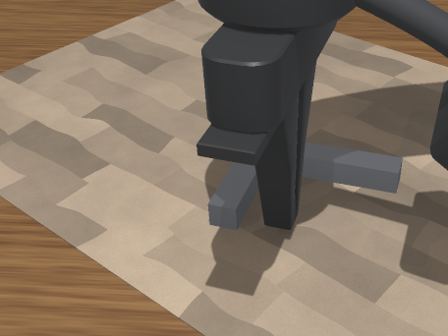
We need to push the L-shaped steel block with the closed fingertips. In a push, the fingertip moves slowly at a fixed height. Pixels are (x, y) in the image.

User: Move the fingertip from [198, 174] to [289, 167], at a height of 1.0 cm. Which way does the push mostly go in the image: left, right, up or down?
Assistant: right

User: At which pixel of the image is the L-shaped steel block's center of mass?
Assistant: [292, 171]

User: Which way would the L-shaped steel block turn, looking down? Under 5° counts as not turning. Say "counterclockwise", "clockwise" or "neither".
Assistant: neither
